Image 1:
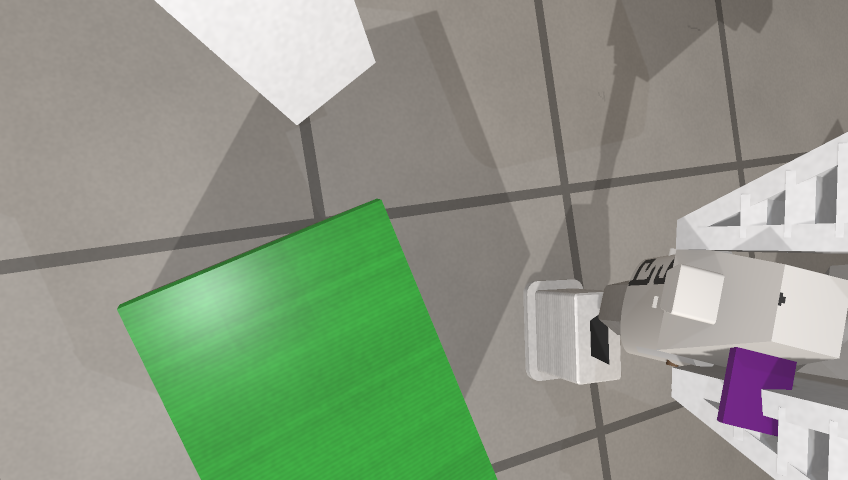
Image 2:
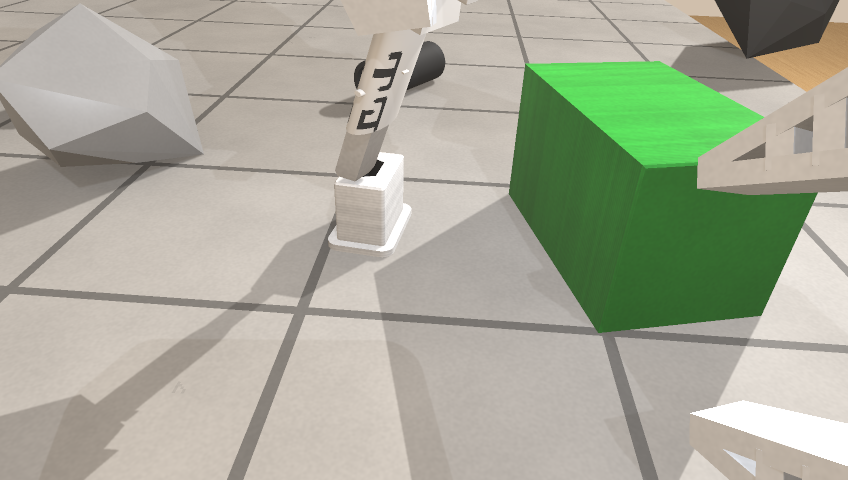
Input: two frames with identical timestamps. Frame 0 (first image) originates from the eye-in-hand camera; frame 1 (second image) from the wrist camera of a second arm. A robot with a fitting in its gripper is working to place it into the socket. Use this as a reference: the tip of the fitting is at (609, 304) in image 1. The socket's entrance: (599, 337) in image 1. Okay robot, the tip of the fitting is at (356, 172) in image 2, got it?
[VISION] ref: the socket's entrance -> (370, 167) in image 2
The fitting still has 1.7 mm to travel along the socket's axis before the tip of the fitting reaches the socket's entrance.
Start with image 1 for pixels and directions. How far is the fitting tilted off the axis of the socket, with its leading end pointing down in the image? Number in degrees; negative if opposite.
1
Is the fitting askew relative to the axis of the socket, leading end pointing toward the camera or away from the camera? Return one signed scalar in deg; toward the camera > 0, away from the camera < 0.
-19
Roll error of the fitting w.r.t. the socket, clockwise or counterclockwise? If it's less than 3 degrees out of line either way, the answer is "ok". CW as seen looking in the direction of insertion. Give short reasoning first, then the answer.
Across its leading end, its midline runs from (604, 325) to (613, 284)
Matched to the socket, that would run from (610, 326) to (607, 283)
So it's rolled about 16° clockwise
Answer: clockwise
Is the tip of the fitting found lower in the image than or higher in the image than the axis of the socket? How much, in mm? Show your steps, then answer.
Leading end at (609, 304), socket at (599, 337)
Gap along the axis ≈ 1.7 mm
Pushed straight in, it lands at (603, 304)
Its miss has a component of 33.3 px up in the image
Scale that way ≈ 5.06 px/mm
Offset = 33.3 / 5.06 = 6.6 mm
Answer: 6.6 mm higher
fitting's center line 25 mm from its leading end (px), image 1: (675, 306)
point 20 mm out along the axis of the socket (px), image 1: (682, 352)
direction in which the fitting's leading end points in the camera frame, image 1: [-0.04, 0.09, 1.00]
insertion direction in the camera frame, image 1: [-0.36, 0.02, 0.93]
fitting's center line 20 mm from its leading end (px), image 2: (383, 87)
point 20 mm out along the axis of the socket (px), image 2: (368, 75)
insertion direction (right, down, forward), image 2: [-0.03, 0.84, 0.54]
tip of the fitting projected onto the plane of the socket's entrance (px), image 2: (356, 180)
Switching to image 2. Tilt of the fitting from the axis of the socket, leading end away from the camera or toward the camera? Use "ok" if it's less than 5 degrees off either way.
away
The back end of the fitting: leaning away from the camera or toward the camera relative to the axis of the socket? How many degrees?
10 degrees toward
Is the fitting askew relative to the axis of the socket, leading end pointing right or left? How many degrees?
17 degrees left
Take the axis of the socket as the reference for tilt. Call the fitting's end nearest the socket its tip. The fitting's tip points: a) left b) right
a
